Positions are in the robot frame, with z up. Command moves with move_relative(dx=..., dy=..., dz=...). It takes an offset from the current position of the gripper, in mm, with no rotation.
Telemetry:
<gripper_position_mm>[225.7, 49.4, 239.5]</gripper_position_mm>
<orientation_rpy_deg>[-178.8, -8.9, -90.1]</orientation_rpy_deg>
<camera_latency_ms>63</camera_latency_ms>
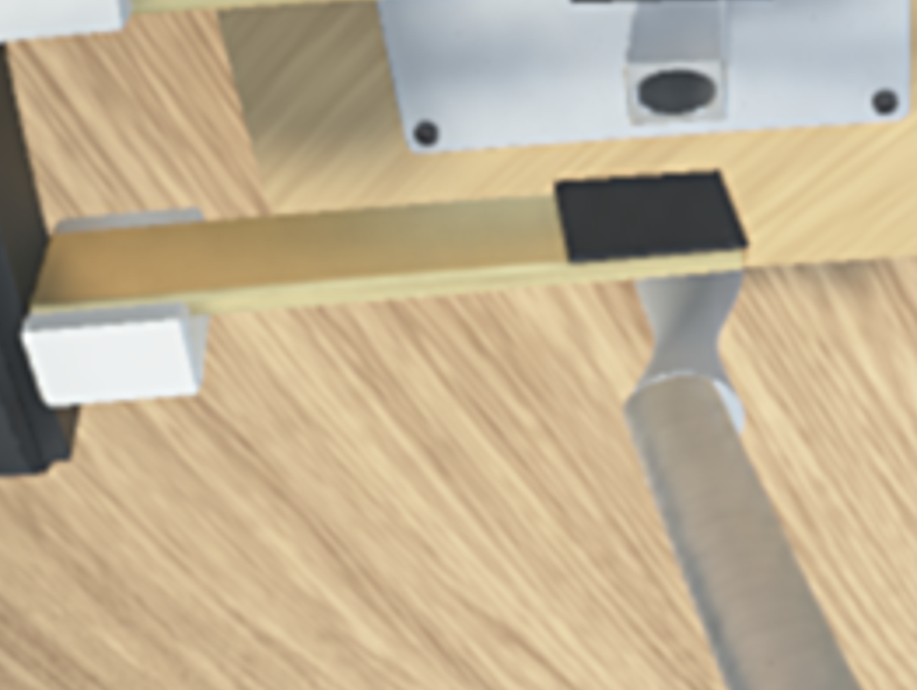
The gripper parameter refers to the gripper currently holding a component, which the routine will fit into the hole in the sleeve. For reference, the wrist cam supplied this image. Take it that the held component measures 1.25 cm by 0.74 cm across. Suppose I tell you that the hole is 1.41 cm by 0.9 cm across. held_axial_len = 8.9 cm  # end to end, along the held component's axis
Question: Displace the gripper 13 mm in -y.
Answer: move_relative(dx=0.0, dy=-13.0, dz=0.0)
